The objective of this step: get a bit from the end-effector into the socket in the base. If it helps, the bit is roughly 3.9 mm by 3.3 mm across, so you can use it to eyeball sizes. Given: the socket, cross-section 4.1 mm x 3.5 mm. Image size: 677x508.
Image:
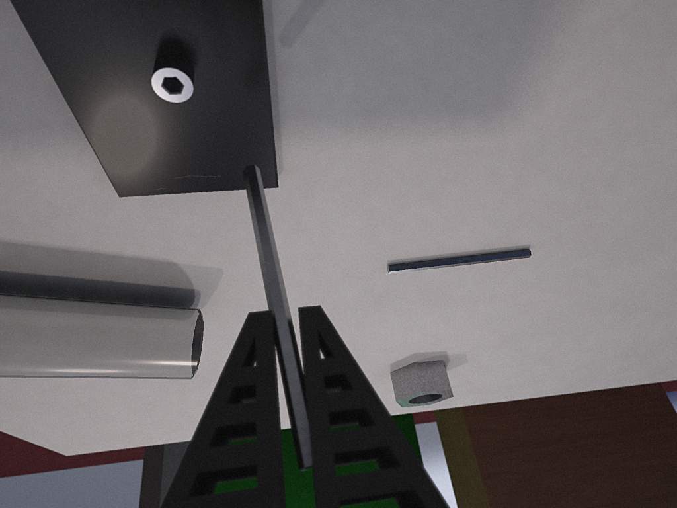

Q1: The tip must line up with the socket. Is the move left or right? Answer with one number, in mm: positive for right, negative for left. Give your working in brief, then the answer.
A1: Tip at [251, 169], socket at [172, 85]
Gap along the axis ≈ 10.5 mm
Pushed straight in, it lands at [249, 137]
Its miss has a component of 78.8 px right
Scale that way ≈ 4.69 px/mm
Offset = 78.8 / 4.69 = 16.8 mm
=> -16.8

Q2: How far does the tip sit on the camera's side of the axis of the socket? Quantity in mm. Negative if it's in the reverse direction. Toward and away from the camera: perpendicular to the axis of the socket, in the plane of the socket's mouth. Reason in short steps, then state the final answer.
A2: Tip at [251, 169], socket at [172, 85]
Gap along the axis ≈ 10.5 mm
Pushed straight in, it lands at [249, 137]
Its miss has a component of 42.3 px away from the camera
Scale that way ≈ 3.65 px/mm
Offset = 42.3 / 3.65 = 11.6 mm
=> -11.6

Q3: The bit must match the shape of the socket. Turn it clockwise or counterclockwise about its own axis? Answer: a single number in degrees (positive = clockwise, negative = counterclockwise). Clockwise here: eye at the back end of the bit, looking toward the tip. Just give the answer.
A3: 0

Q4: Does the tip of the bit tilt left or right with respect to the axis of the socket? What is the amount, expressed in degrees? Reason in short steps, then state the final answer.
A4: Tip at [251, 169]
50 mm back along its center line: [295, 388]
If it were straight, that would be at [258, 390]
The difference has a component of 38.3 px right
At about 5.97 px/mm, that's 38.3 / 5.97 = 6.4 mm
Its back end leans asin(6.4 / 50) = 7° that way, so its tip points left
=> Left, 7 deg

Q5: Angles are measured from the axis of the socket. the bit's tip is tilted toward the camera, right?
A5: yes
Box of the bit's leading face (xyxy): [242, 164, 259, 174]
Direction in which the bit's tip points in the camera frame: [-0.25, -0.84, 0.48]
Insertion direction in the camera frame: [-0.14, -0.83, 0.54]
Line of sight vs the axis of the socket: 36 deg
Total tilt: 8 deg
